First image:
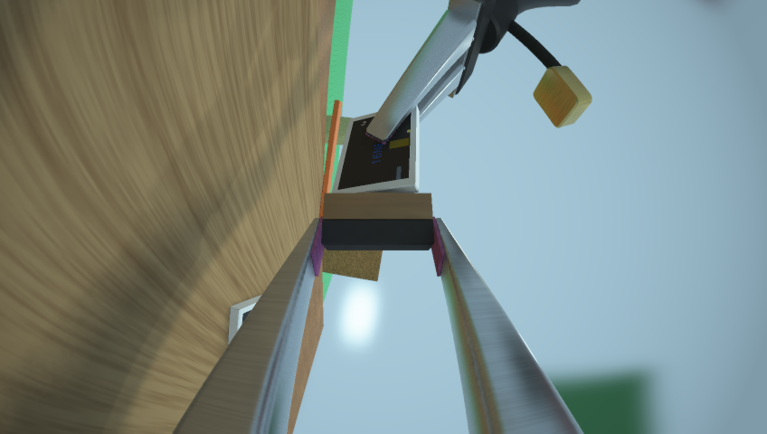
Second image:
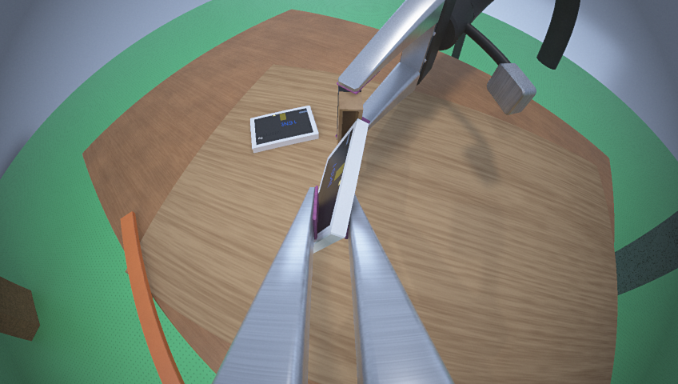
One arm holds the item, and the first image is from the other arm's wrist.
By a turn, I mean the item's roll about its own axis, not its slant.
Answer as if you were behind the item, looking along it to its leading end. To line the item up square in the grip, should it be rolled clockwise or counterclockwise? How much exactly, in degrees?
Counterclockwise, 22 degrees
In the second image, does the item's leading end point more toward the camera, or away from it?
Away
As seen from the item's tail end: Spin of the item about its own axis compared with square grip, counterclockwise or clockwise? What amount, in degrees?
Clockwise, 22 degrees
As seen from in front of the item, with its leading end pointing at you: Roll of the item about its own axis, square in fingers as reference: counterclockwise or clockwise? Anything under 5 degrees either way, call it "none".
Counterclockwise
